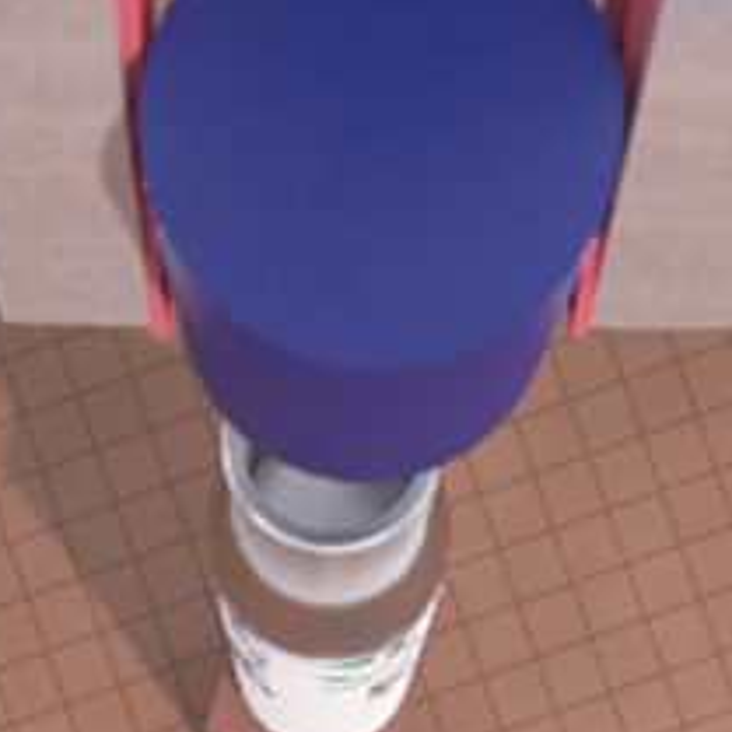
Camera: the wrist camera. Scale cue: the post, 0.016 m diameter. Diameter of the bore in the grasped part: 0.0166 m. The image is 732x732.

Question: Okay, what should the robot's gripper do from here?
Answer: Swing the grasped part's tail end 2 deg away from the viewer, pivoting on its leading end. Move the grasped part 1.4 mm to the left and 2.9 mm away from the viewer. Then push it straight on.
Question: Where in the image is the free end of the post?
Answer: (332, 439)
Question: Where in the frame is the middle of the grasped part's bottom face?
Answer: (365, 293)
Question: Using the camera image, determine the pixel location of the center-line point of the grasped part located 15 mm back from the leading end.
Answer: (375, 178)
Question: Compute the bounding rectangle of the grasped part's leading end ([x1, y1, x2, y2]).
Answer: [178, 101, 553, 483]
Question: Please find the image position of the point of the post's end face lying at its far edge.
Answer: (339, 328)
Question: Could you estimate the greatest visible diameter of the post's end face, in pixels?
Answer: 223
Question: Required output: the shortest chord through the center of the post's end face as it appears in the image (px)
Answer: 220
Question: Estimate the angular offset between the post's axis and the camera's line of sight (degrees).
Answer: 16
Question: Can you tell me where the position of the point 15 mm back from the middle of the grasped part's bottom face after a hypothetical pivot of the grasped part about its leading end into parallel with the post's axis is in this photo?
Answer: (376, 164)
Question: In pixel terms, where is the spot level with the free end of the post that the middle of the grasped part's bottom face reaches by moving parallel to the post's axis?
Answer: (350, 481)
